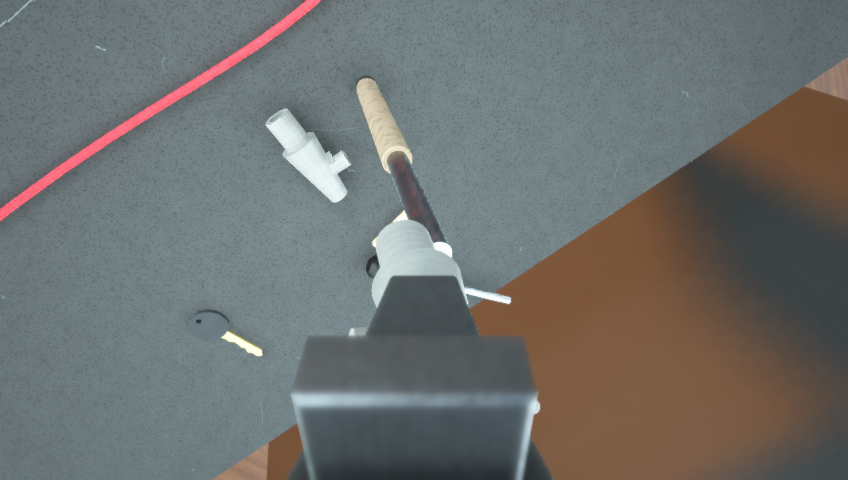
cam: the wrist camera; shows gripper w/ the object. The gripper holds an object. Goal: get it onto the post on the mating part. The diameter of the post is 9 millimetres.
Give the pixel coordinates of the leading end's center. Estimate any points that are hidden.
(402, 243)
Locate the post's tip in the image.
(437, 255)
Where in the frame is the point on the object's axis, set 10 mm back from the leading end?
(409, 263)
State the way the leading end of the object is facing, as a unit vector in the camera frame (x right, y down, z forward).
[-0.22, -0.53, 0.82]
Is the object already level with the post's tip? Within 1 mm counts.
yes
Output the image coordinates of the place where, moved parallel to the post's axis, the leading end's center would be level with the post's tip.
(402, 242)
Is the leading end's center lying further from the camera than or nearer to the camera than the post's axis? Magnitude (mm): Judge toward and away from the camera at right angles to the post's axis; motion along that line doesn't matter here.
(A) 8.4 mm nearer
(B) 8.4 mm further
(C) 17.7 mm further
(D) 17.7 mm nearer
A
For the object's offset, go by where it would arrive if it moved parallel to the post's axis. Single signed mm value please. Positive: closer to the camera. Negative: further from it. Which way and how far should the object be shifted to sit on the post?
-8.4
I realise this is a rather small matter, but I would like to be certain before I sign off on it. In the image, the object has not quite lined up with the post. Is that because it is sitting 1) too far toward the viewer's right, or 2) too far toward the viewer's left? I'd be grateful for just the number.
2
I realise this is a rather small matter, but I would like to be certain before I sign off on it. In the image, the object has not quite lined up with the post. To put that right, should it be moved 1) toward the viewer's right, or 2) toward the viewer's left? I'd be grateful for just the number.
1
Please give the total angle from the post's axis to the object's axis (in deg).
0 degrees
